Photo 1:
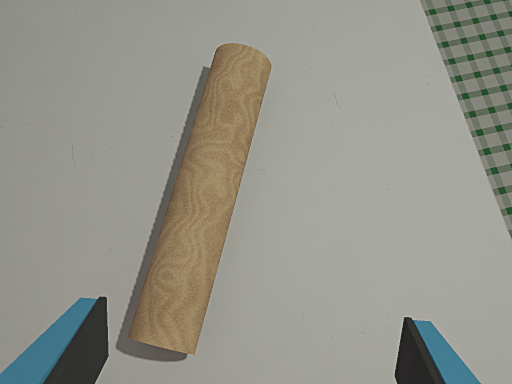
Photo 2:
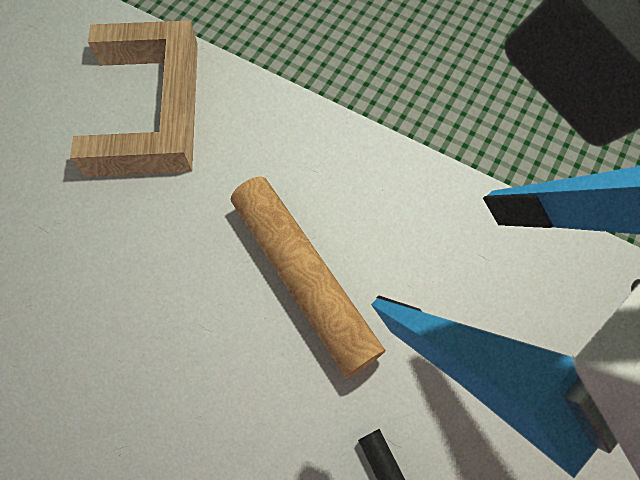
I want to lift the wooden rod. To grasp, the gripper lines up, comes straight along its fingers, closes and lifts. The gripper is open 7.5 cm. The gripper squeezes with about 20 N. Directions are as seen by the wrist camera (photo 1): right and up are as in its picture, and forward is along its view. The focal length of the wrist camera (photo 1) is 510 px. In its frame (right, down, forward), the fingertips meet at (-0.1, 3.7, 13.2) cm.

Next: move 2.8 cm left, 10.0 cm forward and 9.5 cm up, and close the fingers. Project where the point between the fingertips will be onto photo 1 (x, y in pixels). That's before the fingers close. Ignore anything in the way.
(192, 65)

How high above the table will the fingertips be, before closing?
6.3 cm

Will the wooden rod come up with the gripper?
No
